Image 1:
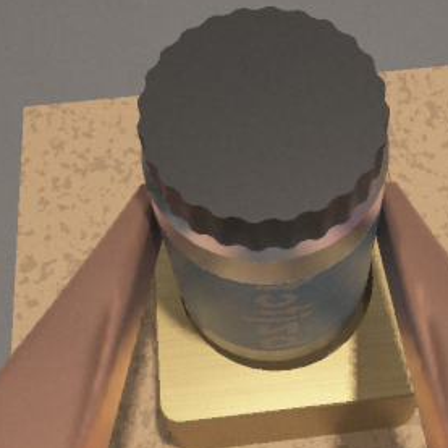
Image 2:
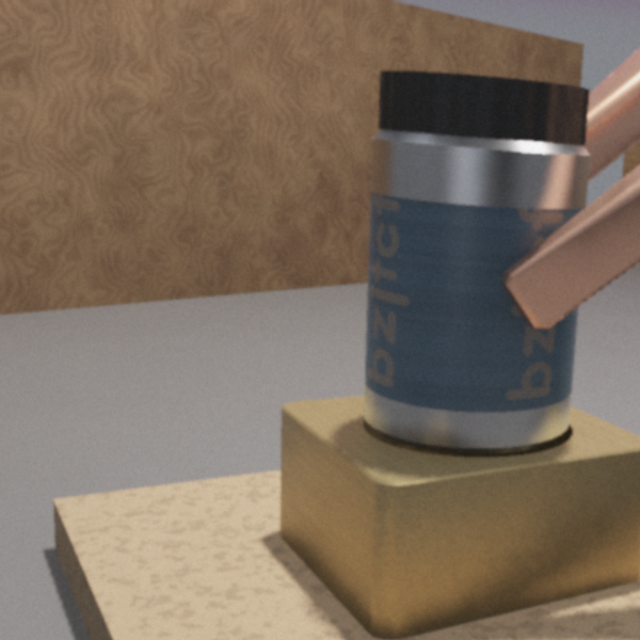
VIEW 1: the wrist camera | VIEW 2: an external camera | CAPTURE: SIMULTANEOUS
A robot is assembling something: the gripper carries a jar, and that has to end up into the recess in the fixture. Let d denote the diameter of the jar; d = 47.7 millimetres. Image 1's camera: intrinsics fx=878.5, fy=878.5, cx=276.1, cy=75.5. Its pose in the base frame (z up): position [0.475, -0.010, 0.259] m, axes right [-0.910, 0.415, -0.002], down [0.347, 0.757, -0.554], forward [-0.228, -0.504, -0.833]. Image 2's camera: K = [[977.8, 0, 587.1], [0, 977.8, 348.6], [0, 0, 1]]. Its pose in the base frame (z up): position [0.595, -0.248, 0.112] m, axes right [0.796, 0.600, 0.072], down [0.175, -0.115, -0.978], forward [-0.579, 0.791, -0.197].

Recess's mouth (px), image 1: (275, 272)
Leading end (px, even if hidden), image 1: (272, 268)
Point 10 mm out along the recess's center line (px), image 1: (275, 257)
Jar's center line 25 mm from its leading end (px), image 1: (270, 227)
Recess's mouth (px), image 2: (469, 424)
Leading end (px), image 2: (467, 423)
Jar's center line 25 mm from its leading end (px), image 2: (473, 319)
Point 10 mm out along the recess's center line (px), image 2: (471, 383)
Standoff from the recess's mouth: 0.5 mm
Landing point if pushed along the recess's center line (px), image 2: (467, 426)
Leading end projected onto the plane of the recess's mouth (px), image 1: (272, 268)
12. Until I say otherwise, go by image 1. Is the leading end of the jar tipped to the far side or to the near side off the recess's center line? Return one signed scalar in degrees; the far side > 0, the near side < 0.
0
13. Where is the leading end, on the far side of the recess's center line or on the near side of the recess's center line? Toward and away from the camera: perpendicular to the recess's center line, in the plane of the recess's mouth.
Far side
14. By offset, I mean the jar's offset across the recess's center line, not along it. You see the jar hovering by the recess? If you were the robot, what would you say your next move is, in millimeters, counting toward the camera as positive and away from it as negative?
+0.9 mm
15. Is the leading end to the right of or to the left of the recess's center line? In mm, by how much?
0.8 mm left
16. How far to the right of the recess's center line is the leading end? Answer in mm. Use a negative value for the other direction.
-0.8
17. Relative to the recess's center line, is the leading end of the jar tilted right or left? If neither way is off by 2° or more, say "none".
none
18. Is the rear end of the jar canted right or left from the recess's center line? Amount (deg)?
1° left
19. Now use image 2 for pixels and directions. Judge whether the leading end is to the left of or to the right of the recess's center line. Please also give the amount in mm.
0.5 mm left
